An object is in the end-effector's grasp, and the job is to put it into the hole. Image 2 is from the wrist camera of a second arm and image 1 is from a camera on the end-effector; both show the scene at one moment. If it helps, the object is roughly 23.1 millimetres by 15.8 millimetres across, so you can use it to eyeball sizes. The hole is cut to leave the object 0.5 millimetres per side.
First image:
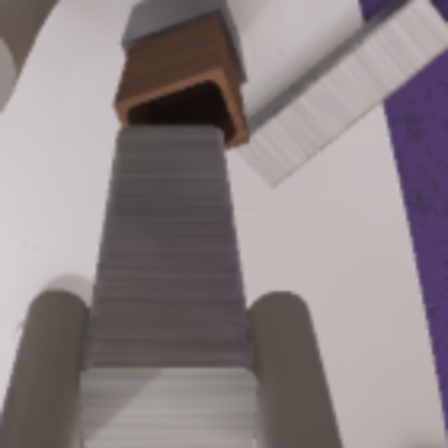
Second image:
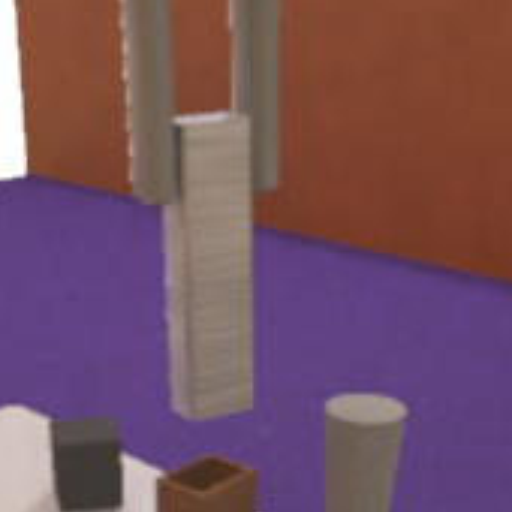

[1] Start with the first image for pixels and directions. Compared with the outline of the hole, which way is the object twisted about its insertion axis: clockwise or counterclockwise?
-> It's twisted clockwise.

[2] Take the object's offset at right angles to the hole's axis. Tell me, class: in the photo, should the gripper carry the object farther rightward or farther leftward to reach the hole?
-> It should carry it farther rightward.

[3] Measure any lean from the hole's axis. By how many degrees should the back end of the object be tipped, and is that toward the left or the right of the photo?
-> 2°, toward the left.
